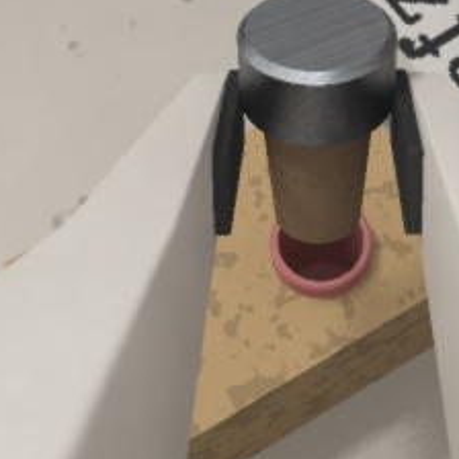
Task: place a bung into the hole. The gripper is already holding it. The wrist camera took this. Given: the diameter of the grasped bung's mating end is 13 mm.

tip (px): (317, 212)
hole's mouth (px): (320, 240)
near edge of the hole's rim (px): (322, 281)
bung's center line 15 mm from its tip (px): (317, 122)
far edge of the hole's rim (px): (318, 200)
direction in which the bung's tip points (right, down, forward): [0.02, 0.79, 0.61]
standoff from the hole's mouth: 37.0 mm
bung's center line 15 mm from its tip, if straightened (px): (315, 161)
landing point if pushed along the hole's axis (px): (322, 307)
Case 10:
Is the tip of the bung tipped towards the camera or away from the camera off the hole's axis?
towards
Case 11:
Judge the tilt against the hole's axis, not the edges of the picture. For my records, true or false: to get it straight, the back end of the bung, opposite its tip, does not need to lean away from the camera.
True
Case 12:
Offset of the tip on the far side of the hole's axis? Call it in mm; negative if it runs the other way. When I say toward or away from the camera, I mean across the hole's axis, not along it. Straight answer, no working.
-10.9
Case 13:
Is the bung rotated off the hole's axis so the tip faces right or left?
left
